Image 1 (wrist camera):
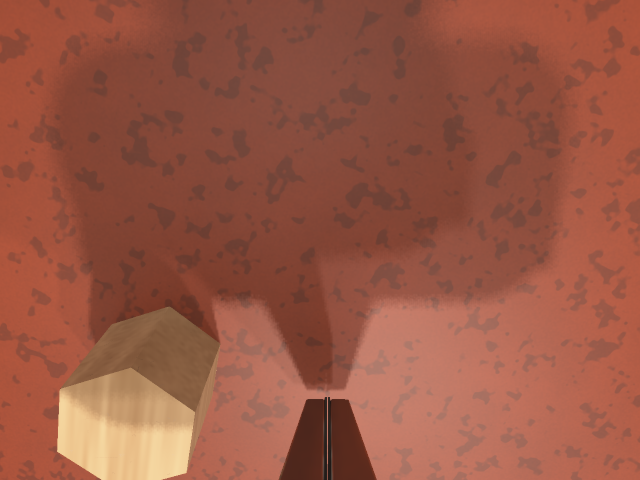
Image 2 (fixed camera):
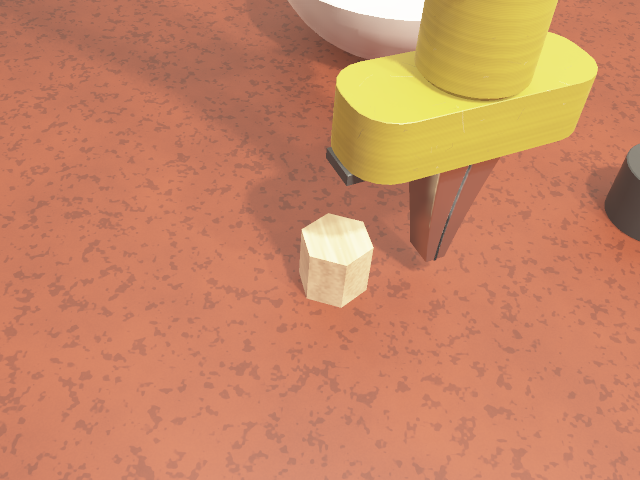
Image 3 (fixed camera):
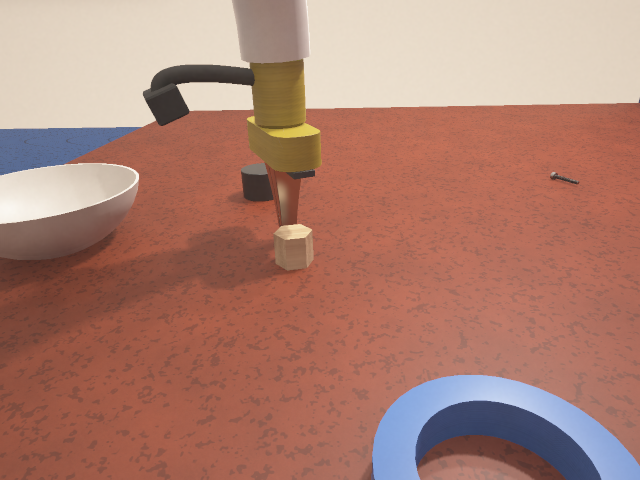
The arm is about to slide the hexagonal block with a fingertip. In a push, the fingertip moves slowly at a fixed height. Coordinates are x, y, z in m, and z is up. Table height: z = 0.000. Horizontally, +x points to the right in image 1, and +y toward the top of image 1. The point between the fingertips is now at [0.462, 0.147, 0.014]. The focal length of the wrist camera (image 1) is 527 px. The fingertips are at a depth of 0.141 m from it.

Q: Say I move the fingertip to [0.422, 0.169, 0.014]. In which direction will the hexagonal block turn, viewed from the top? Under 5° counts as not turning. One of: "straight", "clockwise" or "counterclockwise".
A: counterclockwise

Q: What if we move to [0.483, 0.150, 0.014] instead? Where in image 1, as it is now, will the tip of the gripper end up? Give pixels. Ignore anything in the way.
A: [405, 414]
